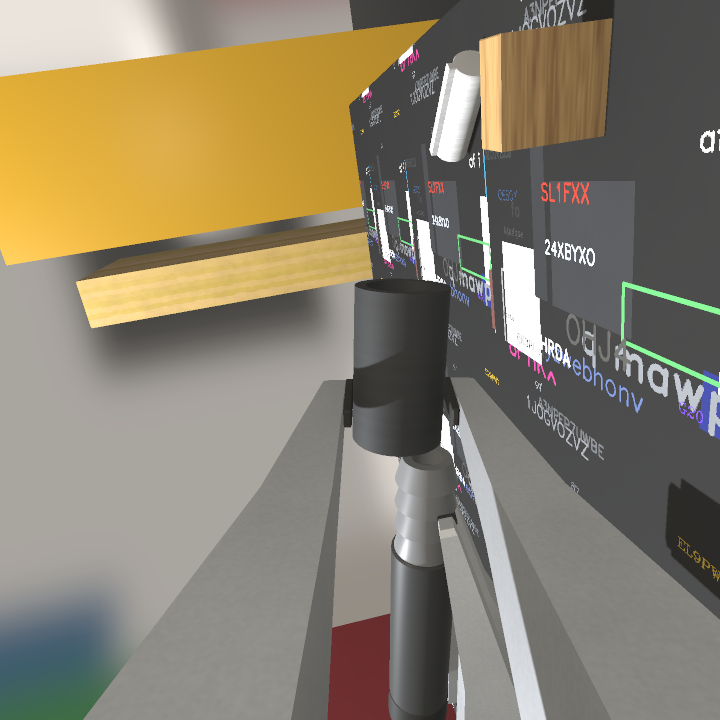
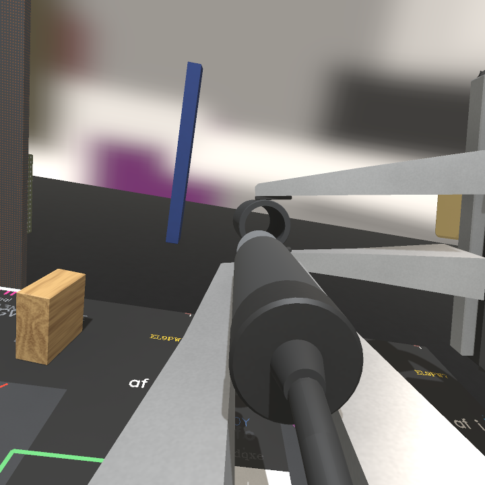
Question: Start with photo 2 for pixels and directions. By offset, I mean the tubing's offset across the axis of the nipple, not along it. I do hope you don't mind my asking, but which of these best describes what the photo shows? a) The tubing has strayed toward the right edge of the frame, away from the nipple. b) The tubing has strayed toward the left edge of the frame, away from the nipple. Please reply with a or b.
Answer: a
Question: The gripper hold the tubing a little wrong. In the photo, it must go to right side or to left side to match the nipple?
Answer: Left side
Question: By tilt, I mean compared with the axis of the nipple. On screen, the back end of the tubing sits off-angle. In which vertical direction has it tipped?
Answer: Down
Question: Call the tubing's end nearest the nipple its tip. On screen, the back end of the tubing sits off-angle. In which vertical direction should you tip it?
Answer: Up
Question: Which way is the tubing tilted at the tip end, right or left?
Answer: Right
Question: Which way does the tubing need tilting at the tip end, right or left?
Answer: Left
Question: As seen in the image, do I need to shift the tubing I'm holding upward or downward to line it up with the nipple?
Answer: downward
